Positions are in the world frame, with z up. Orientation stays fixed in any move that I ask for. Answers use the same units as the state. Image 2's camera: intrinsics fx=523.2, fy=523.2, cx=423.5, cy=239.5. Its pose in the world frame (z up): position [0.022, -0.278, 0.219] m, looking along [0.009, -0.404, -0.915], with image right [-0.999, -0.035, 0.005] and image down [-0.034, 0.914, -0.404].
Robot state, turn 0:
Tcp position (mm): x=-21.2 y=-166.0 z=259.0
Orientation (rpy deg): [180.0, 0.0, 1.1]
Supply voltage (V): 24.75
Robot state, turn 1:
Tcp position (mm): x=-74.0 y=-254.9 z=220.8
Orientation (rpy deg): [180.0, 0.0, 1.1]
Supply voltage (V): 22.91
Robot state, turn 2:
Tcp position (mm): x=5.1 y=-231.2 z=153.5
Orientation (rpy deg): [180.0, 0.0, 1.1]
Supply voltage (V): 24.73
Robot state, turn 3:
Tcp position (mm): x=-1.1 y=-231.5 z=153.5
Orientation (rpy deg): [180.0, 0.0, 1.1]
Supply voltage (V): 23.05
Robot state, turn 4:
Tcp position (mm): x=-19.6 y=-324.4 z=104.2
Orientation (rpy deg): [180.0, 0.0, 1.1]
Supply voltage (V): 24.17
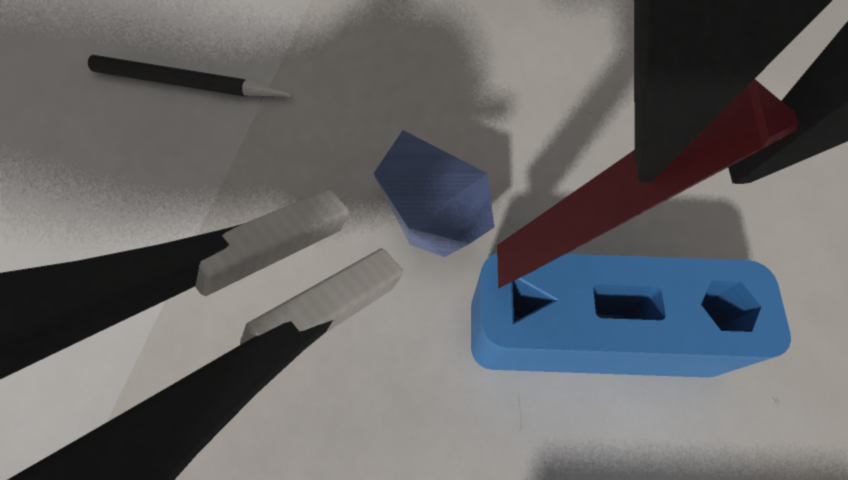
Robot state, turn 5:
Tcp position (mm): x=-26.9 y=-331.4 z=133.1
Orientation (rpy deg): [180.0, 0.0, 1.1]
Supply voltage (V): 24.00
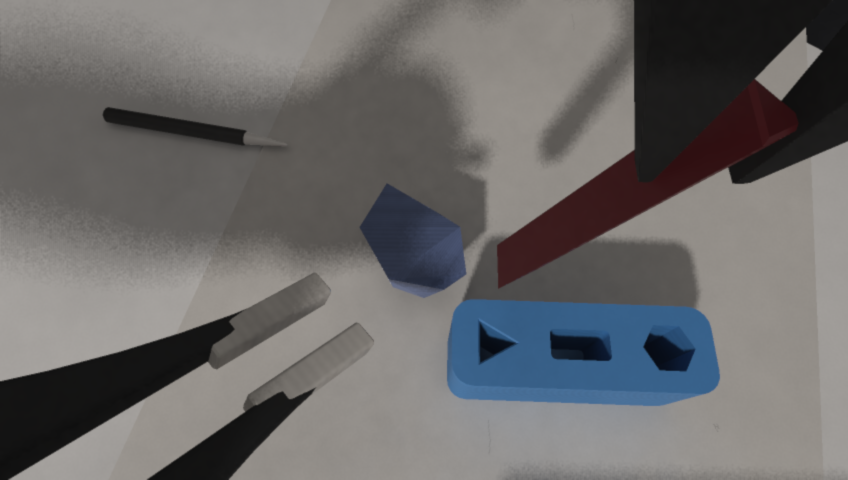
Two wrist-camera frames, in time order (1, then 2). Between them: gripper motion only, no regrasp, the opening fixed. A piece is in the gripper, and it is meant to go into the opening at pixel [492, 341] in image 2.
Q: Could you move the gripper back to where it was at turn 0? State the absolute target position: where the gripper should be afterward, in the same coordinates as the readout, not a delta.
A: x=-21.2 y=-166.0 z=259.0
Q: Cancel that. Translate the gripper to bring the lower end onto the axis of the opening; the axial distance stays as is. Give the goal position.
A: x=-26.7 y=-318.6 z=133.1
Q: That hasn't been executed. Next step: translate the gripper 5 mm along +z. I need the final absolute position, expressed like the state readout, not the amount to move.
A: x=-26.9 y=-331.4 z=138.1
